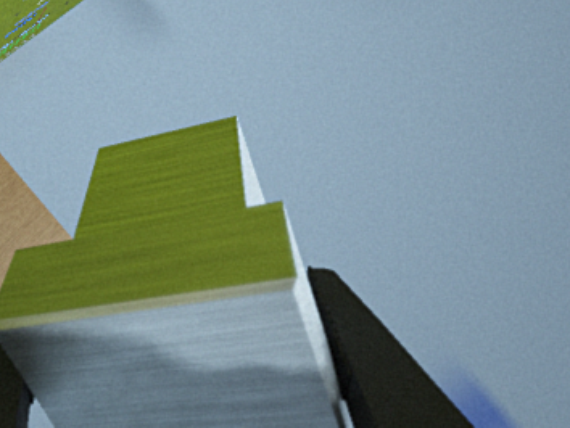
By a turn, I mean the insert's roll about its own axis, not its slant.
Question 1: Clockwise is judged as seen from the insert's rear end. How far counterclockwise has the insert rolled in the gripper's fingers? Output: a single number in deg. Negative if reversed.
18

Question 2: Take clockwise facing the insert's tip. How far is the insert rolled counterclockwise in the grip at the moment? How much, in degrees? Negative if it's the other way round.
-18

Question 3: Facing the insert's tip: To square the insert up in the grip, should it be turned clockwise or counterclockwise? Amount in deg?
18 deg counterclockwise
